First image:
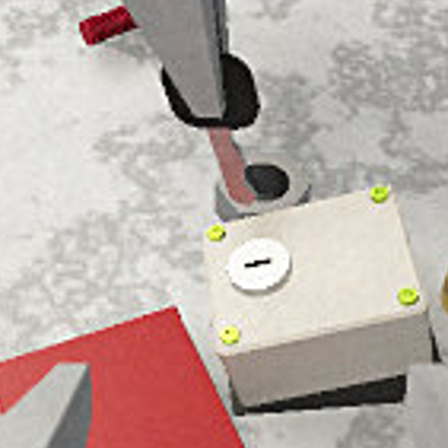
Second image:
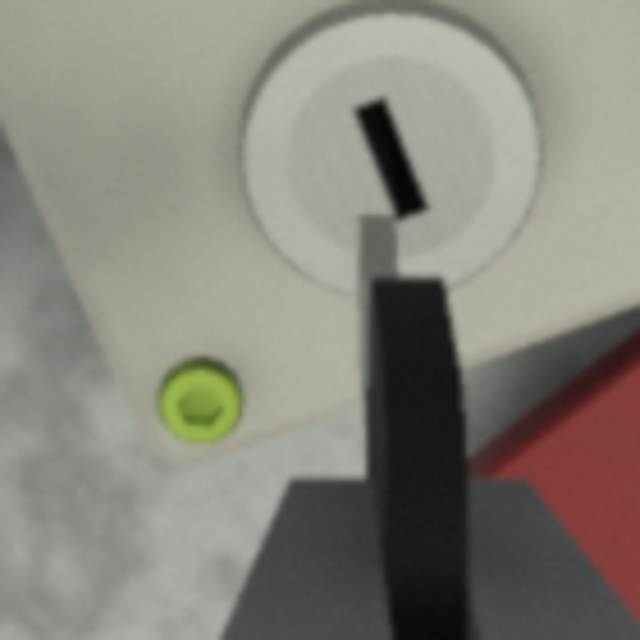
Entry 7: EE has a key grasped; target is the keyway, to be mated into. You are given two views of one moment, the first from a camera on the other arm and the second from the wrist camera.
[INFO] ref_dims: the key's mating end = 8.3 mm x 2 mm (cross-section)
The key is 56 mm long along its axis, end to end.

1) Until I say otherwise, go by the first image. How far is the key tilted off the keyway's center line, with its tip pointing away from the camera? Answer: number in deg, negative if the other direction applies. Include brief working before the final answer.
If it were straight, the key would be seen about 43° from end-on
It's seen about 43° from end-on
Its tail end leans 43 - 43 = 0°
Answer: 0
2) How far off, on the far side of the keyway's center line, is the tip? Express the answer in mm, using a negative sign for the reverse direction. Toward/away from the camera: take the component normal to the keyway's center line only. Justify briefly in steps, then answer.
The first image: tip at [246, 202], keyway at [258, 263]
The second image: tip at [375, 265], keyway at [391, 159]
Let g be the gap along the axis, d the offset away from the first image's camera, and s the offset to the right in the first image
s ≈ 2.2 mm
In the first image it looks 18.4 mm out along the axis: 0.63 g + 0.78 d = 18.4
In the second image it looks -1.8 mm across the axis (right is positive): -0.94 d - 0.34 s = -1.8
Solving: g = 27.8 mm, d = 1.1 mm
Answer: +1.1
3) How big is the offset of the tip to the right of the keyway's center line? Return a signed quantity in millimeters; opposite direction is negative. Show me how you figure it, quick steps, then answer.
Tip at [246, 202], keyway at [258, 263]
Gap along the axis ≈ 27.9 mm
Pushed straight in, it lands at [263, 258]
Its miss has a component of 6.7 px to the right
Scale that way ≈ 3.11 px/mm
Offset = 6.7 / 3.11 = 2.2 mm
Answer: +2.2
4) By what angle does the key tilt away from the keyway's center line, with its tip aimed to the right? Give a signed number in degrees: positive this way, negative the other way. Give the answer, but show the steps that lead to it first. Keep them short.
Tip at [246, 202]
30 mm back along its center line: [223, 130]
If it were straight, that would be at [223, 130]
The difference has a component of 0.5 px to the left
At about 3.68 px/mm, that's 0.5 / 3.68 = 0.1 mm
Its tail end leans asin(0.1 / 30) = 0° that way
Answer: 0
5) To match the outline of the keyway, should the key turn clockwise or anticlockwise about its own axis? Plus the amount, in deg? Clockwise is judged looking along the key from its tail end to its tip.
22° anticlockwise
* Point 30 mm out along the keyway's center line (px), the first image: [238, 202]
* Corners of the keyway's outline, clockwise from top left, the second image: [352, 108], [384, 95], [429, 209], [397, 221]
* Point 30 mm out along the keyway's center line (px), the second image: [410, 300]
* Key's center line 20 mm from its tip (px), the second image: [388, 387]
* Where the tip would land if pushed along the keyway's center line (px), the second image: [362, 139]
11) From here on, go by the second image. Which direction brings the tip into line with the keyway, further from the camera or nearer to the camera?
Further
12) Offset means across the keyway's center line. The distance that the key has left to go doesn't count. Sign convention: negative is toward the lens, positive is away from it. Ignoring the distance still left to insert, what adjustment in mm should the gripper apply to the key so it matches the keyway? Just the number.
1.6
